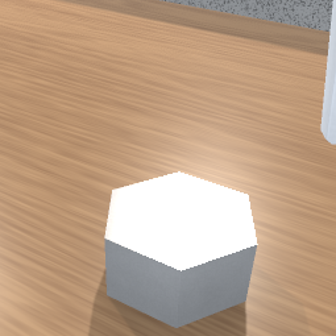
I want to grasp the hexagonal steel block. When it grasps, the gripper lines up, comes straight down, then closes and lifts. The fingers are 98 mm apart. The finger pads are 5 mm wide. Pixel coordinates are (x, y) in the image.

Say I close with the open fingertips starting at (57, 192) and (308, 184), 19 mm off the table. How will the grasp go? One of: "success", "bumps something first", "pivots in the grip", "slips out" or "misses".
slips out
